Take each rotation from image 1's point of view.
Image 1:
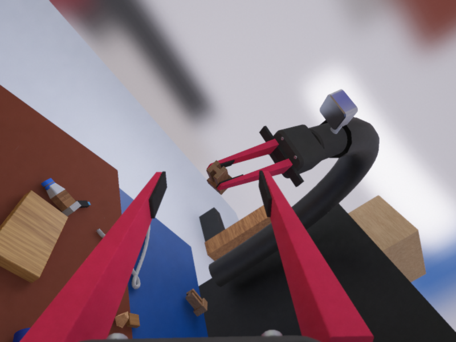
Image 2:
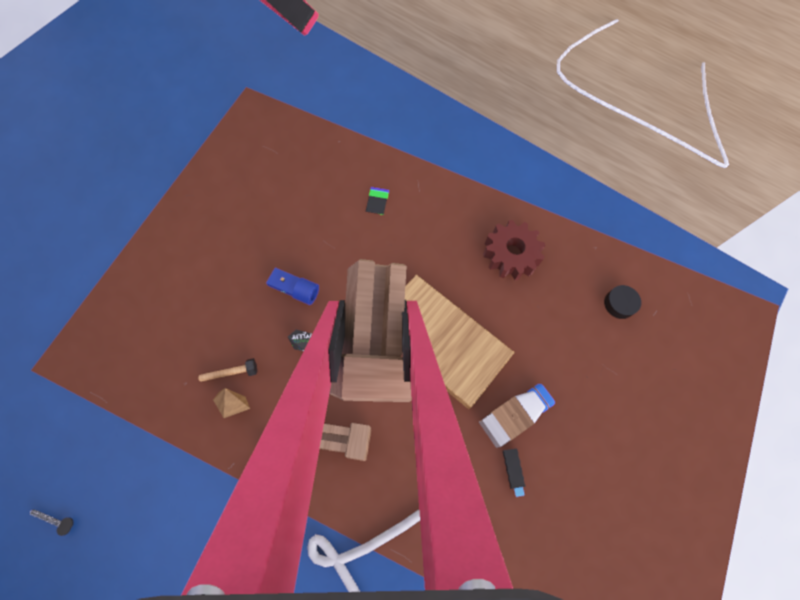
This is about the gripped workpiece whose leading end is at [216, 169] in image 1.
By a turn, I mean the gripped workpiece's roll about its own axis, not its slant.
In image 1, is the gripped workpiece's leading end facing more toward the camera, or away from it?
Toward
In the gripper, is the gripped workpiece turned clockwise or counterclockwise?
Counterclockwise
